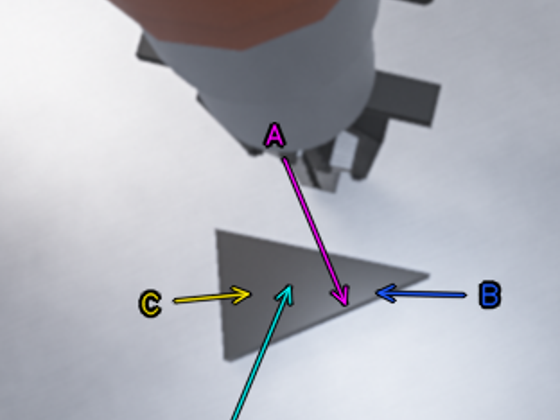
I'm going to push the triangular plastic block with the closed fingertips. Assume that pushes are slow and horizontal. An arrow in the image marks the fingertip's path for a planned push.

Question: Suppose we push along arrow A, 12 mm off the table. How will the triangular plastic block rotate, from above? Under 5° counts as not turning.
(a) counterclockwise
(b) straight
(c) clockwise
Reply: c

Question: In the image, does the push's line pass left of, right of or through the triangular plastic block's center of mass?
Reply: Right of it

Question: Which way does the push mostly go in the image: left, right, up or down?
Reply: down

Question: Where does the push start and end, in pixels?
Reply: From (284, 159) to (344, 303)
